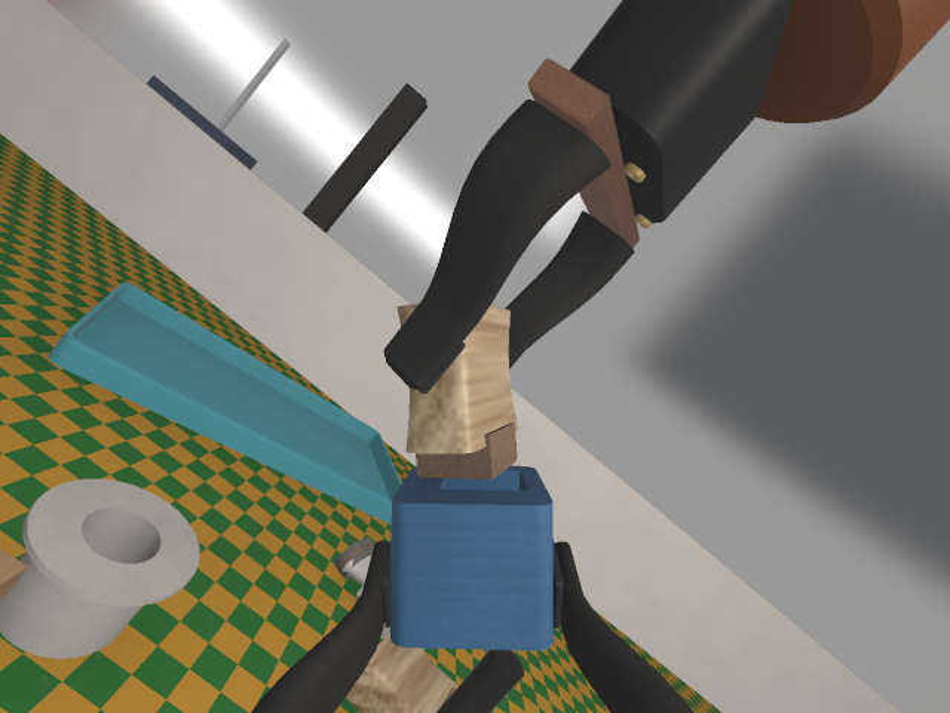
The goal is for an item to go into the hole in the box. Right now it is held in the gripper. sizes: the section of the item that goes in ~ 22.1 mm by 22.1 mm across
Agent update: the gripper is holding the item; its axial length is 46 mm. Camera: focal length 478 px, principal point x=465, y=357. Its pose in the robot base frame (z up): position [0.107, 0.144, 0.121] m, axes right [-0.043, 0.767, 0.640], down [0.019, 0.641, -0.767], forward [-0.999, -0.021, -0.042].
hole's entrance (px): x=483, y=479
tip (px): x=469, y=469
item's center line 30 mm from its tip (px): x=462, y=365
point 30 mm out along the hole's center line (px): x=484, y=373
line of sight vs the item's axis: 77 degrees
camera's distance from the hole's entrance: 14.1 cm
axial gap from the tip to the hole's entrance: 2.5 mm
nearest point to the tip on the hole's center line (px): x=483, y=470
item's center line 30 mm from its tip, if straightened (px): x=469, y=365
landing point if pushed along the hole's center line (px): x=469, y=478

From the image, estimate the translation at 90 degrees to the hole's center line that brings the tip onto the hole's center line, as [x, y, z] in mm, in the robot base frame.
[0.9, 3.1, 2.6]

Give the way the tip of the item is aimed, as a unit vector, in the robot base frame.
[0.03, 0.69, -0.72]

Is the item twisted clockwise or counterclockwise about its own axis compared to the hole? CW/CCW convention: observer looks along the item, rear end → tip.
clockwise

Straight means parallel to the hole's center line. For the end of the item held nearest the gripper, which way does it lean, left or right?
left

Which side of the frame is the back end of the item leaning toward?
Left

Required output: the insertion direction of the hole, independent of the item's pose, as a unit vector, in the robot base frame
[0.03, 0.64, -0.77]
